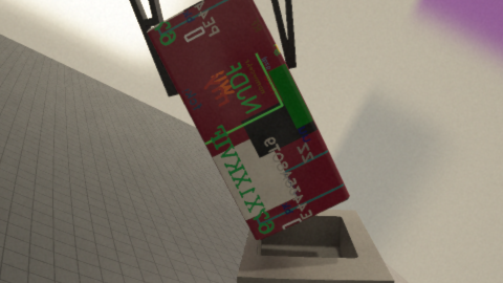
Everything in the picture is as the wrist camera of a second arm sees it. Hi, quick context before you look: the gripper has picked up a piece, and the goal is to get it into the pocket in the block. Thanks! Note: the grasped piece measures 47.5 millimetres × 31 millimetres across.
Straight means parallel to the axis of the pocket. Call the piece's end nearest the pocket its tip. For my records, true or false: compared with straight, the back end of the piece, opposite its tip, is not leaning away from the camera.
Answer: True

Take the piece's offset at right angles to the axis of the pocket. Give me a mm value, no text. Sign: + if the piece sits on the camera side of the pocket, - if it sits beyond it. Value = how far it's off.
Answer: 3

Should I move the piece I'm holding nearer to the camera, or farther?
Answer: I should move it farther.

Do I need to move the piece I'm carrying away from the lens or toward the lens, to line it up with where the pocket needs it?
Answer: I need to move it away from the lens.

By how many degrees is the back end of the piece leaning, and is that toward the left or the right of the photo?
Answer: 28°, toward the left.

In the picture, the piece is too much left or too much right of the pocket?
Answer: Too much left

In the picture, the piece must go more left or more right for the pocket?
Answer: More right
